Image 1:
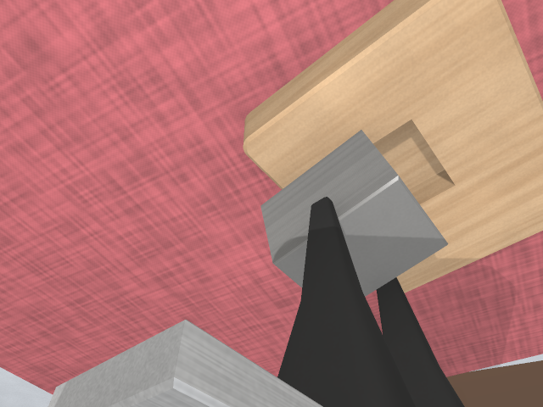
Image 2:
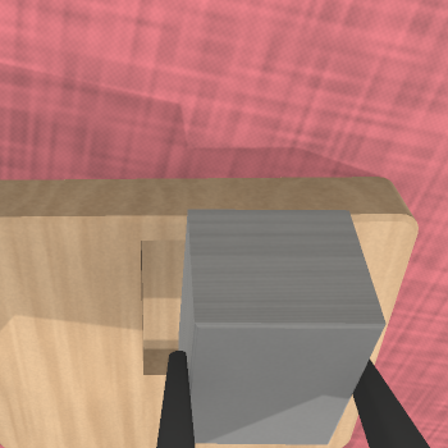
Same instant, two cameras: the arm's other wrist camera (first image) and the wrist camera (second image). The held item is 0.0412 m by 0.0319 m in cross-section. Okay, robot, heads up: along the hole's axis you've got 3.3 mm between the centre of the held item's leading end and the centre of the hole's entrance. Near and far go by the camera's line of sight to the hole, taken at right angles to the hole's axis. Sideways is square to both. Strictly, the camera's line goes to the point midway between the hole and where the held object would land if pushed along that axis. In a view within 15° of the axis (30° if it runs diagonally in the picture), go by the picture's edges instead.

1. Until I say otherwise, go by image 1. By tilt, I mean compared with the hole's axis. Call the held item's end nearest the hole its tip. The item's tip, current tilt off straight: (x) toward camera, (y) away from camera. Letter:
y
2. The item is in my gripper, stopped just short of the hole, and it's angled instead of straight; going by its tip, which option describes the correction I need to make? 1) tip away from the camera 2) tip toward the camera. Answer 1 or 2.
2
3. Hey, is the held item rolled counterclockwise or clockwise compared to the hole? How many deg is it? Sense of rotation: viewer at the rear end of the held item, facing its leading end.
clockwise, 1.0 degrees
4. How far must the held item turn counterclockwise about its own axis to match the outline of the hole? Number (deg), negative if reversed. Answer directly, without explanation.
+1.0
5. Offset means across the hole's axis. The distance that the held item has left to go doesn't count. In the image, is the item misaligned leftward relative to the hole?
Yes
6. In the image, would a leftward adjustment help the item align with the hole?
No
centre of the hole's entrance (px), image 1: [378, 187]
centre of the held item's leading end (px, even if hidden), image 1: [334, 197]
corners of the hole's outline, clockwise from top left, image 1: [300, 189], [411, 119], [455, 185], [351, 241]
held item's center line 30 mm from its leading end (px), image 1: [363, 254]
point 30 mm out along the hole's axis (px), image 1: [400, 249]
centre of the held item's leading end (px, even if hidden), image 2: [253, 279]
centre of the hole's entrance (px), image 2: [211, 313]
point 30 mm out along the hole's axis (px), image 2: [221, 409]
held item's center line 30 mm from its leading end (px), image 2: [270, 392]
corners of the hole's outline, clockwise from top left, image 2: [140, 240], [293, 239], [269, 374], [143, 374]
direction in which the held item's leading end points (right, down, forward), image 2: [0.01, -0.76, 0.65]
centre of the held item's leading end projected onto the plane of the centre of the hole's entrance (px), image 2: [251, 270]
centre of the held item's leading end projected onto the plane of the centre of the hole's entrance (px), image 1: [333, 191]
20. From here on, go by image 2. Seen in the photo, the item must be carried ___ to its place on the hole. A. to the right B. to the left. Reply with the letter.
B
